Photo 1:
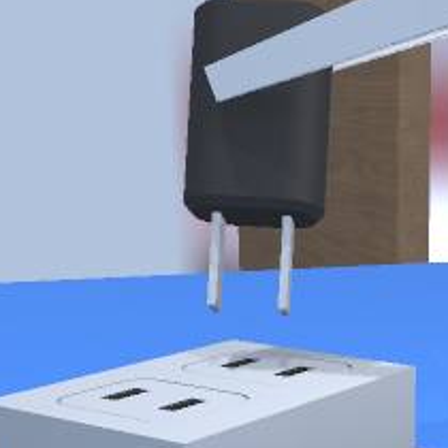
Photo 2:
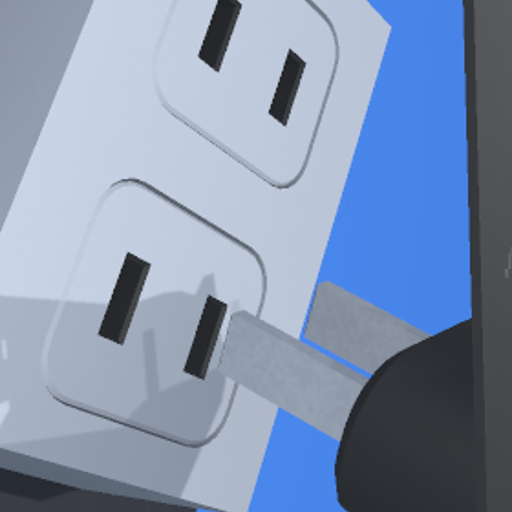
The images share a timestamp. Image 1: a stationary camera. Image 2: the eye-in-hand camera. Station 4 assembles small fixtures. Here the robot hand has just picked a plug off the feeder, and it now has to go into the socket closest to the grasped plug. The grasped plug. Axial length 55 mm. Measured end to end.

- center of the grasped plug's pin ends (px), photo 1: [248, 311]
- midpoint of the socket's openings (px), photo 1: [266, 367]
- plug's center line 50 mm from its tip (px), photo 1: [263, 42]
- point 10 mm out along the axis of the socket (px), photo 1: [265, 313]
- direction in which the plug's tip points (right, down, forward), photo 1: [-0.05, 1.00, -0.05]
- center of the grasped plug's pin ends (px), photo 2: [272, 322]
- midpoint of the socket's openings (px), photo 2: [167, 318]
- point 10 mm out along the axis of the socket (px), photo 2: [250, 327]
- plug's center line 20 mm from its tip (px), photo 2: [435, 412]
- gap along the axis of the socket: 10.3 mm
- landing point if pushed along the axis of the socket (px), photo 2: [188, 313]
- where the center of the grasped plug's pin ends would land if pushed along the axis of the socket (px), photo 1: [250, 366]
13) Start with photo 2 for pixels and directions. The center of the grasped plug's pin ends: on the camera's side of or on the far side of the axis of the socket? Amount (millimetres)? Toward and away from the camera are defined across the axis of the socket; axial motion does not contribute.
far side, 2.9 mm
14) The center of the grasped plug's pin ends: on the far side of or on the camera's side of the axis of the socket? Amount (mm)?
far side, 2.9 mm
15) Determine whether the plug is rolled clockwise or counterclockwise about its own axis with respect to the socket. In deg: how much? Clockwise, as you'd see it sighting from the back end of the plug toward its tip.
counterclockwise, 33°
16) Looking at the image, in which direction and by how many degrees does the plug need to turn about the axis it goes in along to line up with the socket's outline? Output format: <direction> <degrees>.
clockwise 33
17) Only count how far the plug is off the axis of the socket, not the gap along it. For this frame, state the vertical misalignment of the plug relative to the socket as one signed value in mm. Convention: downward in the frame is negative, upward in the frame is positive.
+0.8 mm
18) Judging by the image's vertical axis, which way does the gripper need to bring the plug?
Down
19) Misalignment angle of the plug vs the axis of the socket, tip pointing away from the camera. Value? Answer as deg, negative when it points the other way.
-4
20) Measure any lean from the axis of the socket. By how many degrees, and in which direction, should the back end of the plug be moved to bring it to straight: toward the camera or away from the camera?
4°, toward the camera
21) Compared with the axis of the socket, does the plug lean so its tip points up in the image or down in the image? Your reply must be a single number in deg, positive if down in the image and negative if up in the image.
-20
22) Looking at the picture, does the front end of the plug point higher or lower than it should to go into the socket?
higher
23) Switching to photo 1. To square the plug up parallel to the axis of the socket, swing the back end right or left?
left
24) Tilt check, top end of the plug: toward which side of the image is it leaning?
Right
